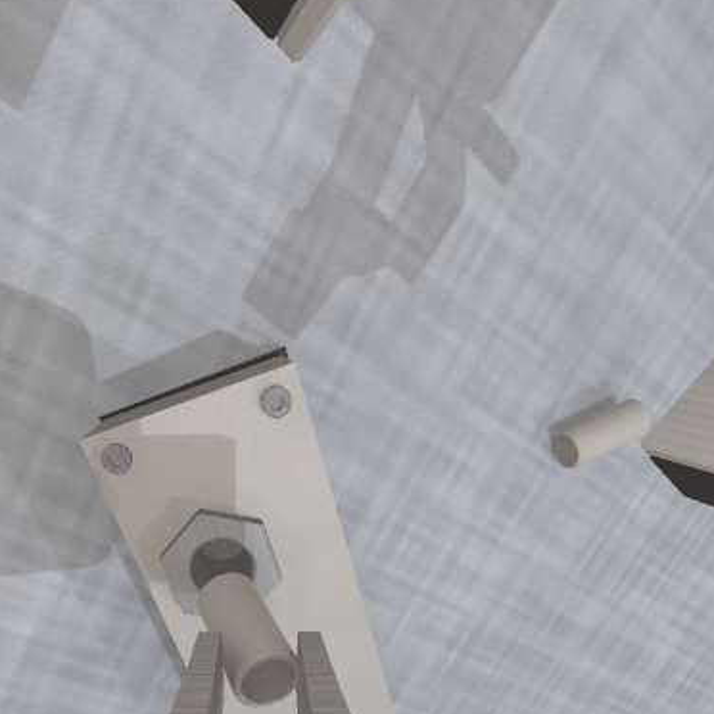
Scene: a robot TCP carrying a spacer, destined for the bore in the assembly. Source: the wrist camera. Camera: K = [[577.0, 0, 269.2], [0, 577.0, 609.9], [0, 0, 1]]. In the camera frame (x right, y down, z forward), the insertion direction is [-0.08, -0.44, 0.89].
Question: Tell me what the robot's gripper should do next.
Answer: Swing the spacer's back end 15 degrees to the left and 10 degrees nearer to the camera, pivoting on its tip. Shift the spacer 1 mm to the left and 1 mm further from the camera. Then guide it straight in.
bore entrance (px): (221, 570)
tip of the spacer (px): (227, 598)
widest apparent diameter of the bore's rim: 65 px
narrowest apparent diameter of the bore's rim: 59 px
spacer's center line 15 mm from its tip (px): (252, 649)
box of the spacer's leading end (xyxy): [197, 573, 256, 623]
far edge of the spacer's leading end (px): (226, 623)
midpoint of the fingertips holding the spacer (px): (259, 663)
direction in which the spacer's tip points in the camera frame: [-0.33, -0.57, 0.75]
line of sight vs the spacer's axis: 38 degrees
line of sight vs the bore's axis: 22 degrees
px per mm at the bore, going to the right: 4.7
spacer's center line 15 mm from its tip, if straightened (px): (228, 638)
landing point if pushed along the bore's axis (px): (226, 564)
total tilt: 18 degrees
